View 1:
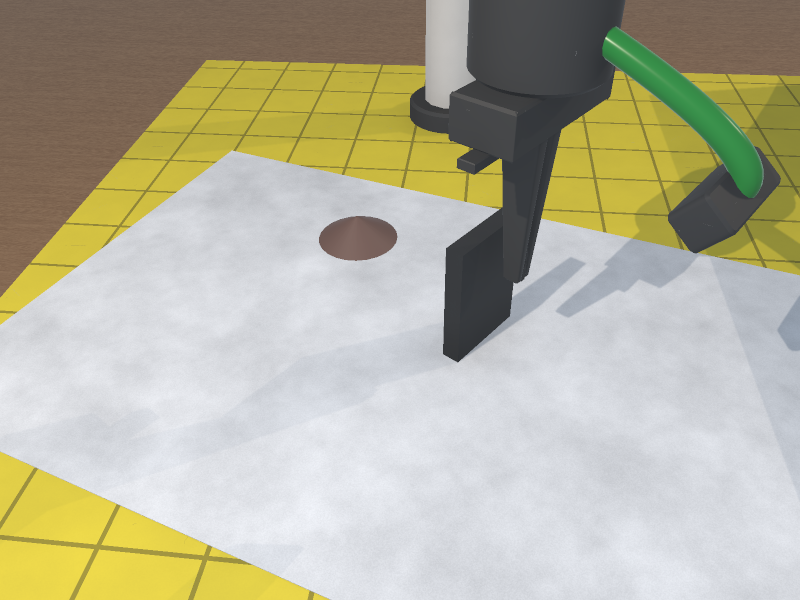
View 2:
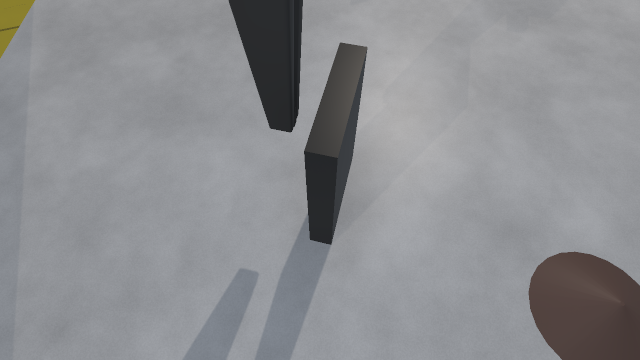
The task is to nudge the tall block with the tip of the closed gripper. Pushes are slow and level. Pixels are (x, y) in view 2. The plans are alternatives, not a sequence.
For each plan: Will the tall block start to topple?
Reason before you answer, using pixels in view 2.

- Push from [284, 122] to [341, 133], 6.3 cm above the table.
Center of mass: [335, 155]
The push is 6.3 cm up, and the edge of the base is 0.6 cm past the center of mass.
Tipping takes table friction over about 0.1, and most tables have more.
Answer: Yes

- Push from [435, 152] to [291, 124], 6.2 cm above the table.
Center of mass: [335, 155]
The push is 6.2 cm up, and the edge of the base is 0.6 cm past the center of mass.
Tipping takes table friction over about 0.1, and most tables have more.
Answer: Yes

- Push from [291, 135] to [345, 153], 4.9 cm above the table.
Center of mass: [335, 155]
The push is 4.9 cm up, and the edge of the base is 0.7 cm past the center of mass.
Tipping takes table friction over about 0.1, and most tables have more.
Answer: Yes
